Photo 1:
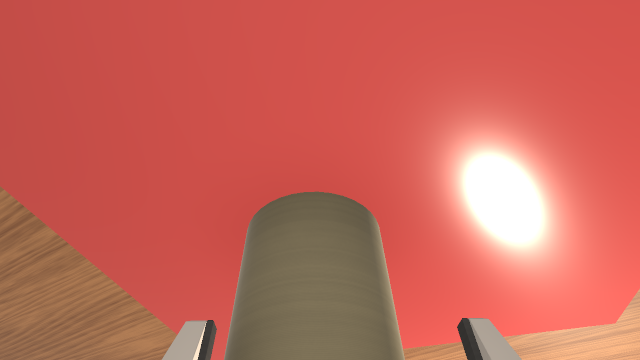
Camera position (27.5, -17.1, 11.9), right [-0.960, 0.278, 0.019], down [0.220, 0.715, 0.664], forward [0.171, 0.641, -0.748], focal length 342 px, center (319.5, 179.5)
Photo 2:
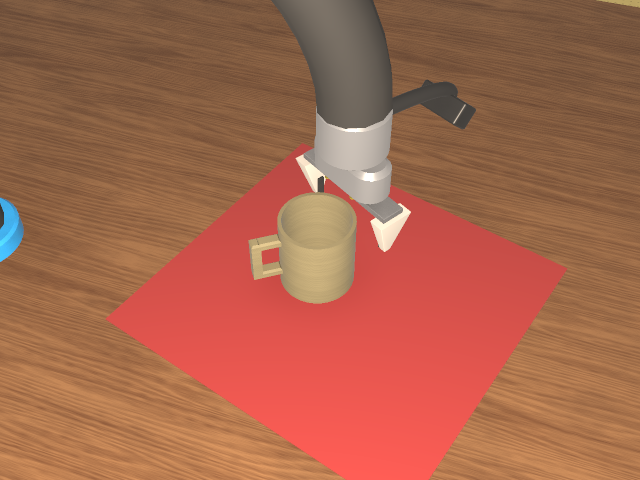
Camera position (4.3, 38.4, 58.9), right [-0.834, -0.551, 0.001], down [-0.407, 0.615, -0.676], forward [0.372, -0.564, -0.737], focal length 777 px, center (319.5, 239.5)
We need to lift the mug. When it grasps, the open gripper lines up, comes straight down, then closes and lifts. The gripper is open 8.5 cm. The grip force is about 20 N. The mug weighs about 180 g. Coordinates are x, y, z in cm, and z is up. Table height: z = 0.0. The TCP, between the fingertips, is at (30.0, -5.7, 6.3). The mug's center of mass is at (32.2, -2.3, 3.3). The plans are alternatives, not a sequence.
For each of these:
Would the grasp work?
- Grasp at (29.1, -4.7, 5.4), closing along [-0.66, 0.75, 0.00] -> No.
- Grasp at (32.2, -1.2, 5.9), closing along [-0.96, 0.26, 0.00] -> Yes.
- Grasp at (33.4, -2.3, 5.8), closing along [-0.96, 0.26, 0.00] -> No.
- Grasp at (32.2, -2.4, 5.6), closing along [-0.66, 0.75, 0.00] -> Yes.
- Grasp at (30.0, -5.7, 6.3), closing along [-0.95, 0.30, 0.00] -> No.
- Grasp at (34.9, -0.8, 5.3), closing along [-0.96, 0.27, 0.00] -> No.
